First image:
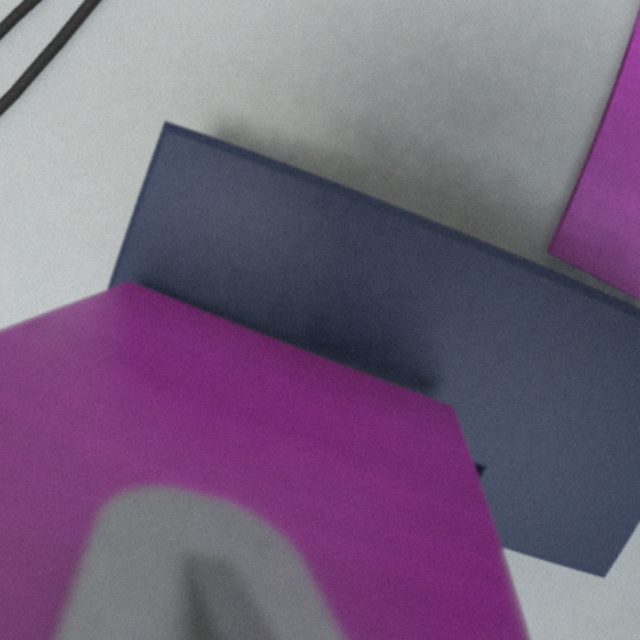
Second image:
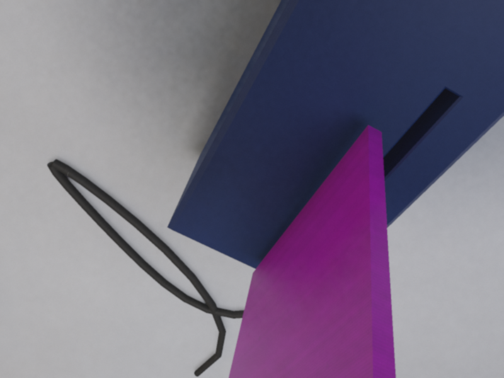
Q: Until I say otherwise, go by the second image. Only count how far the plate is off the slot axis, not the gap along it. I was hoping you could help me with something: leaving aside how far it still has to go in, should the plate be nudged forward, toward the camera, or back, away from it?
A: forward
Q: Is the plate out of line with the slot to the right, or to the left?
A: left
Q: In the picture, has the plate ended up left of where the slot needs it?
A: Yes
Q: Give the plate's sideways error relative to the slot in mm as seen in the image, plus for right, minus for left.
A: -15.7 mm
